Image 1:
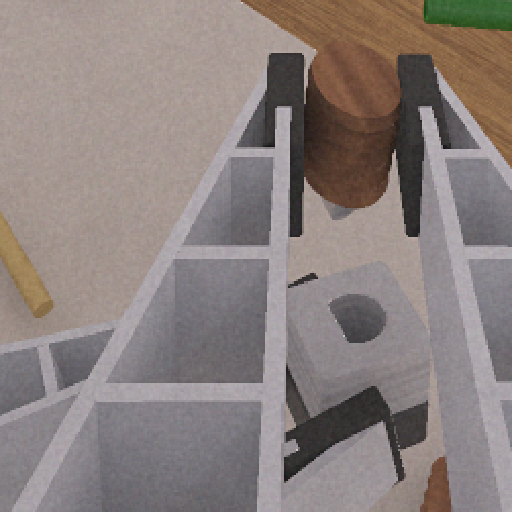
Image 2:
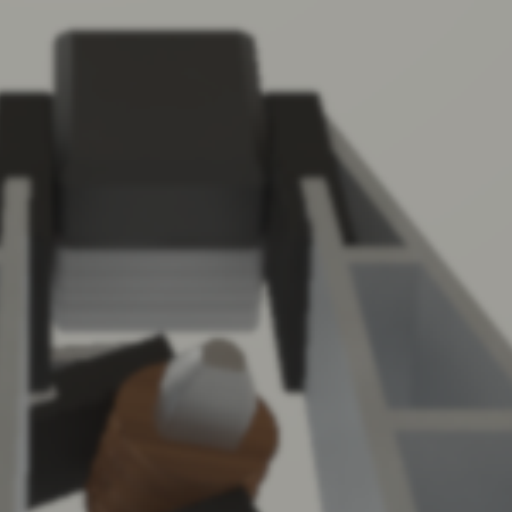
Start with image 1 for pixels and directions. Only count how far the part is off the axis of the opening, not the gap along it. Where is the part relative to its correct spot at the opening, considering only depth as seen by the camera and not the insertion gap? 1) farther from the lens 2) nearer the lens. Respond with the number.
1
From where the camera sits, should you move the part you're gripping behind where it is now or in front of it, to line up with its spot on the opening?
In front
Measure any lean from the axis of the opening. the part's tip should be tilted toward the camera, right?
yes
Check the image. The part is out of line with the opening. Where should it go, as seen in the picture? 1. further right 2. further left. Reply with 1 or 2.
1
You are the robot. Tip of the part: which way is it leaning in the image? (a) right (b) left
b
